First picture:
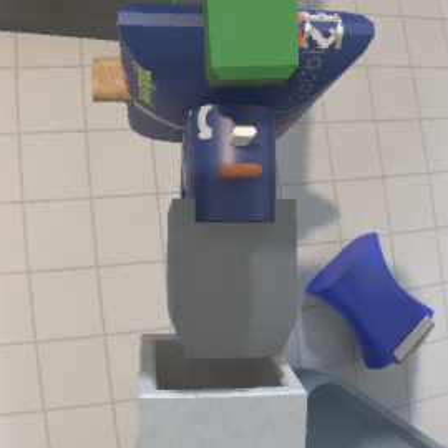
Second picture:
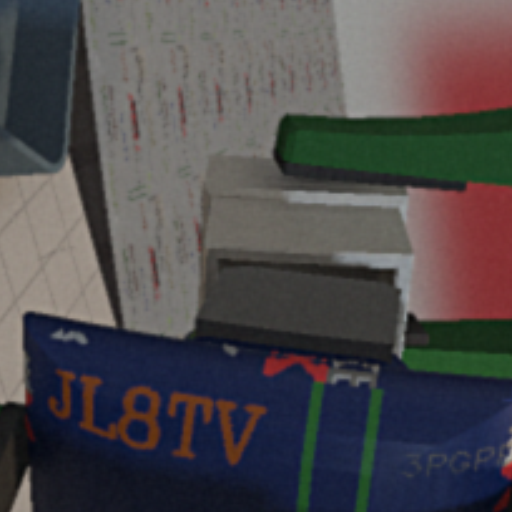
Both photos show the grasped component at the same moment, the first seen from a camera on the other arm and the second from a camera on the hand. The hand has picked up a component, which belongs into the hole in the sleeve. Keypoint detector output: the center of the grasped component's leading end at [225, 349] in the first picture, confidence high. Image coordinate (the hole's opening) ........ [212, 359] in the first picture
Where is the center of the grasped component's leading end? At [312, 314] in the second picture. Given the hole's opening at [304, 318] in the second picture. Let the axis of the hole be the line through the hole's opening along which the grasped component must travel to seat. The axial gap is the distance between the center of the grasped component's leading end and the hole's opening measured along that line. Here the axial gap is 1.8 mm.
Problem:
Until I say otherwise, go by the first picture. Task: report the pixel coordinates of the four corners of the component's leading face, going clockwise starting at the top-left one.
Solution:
[179, 342], [257, 341], [280, 356], [185, 358]

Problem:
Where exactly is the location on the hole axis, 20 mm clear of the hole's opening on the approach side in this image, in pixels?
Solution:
[213, 222]

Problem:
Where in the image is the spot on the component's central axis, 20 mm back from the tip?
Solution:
[224, 211]

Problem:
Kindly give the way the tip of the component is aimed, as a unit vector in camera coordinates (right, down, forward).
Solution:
[0.01, 0.98, -0.19]

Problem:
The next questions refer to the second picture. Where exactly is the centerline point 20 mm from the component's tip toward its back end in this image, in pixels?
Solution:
[289, 385]

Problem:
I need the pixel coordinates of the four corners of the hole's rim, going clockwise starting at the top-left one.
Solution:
[220, 261], [395, 270], [384, 370], [215, 362]

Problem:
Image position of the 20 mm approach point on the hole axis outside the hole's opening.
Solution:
[308, 392]

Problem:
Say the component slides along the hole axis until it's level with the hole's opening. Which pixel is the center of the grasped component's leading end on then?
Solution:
[312, 308]

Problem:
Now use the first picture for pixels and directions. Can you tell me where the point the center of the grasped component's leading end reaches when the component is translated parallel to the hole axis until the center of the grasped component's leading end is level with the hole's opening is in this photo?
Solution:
[225, 361]

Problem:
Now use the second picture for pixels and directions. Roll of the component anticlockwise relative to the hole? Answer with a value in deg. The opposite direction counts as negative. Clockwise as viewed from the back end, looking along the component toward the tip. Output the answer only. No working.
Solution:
0

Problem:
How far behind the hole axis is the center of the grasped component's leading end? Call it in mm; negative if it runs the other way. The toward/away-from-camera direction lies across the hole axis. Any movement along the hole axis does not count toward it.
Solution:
-2

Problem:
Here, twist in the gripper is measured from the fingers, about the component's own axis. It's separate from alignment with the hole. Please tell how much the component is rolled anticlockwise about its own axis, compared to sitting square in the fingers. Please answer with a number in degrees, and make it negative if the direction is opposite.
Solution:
0

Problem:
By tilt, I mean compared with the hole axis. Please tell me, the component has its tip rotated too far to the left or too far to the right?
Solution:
Too far to the right.

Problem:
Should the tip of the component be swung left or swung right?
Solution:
It should be swung left.

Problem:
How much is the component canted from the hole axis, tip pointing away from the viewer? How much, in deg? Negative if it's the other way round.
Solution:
1

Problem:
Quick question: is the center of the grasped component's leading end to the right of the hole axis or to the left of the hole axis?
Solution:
Right

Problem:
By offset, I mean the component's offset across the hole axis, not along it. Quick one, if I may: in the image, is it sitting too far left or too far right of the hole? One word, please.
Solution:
right

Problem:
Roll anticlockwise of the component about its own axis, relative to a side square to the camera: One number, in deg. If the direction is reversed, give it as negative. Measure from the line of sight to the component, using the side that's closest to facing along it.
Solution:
11
